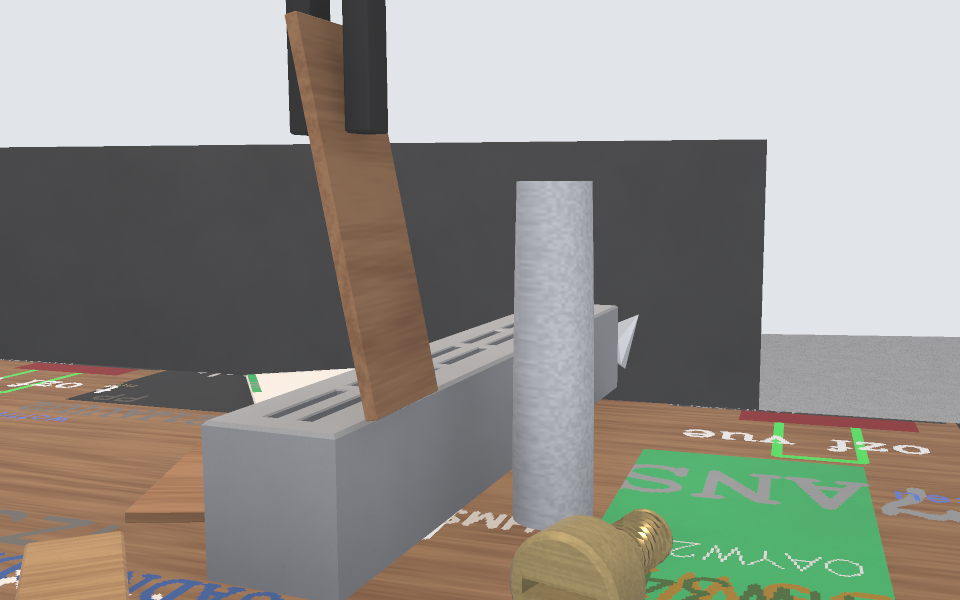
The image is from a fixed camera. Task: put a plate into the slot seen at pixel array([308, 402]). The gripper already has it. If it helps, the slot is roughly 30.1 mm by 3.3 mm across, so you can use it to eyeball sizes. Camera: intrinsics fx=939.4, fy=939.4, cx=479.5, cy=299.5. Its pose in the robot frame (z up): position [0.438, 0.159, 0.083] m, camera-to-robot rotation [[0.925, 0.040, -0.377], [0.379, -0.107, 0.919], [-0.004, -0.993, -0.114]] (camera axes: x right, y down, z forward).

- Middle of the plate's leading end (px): [404, 405]
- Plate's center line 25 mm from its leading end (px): [382, 292]
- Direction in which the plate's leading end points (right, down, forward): [0.19, 0.98, 0.04]
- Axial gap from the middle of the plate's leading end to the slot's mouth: 1.9 mm
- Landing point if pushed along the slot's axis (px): [404, 413]
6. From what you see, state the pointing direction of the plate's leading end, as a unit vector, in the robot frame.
[0.20, 0.01, -0.98]
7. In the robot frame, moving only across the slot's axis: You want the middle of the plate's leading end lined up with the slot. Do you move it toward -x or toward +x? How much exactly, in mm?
25.4 mm -x
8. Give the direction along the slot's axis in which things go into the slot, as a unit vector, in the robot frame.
[0.00, 0.00, -1.00]
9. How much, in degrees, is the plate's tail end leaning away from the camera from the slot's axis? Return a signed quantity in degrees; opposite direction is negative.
5
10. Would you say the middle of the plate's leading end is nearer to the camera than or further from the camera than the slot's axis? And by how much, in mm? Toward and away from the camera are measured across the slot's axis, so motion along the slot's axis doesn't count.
14.3 mm nearer
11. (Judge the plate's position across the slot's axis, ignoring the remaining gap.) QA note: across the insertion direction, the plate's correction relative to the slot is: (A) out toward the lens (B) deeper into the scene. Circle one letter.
B
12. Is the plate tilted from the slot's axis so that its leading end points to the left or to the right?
Right
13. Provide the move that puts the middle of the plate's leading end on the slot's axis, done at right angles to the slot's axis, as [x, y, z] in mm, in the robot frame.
[-25.4, 1.9, 0.0]
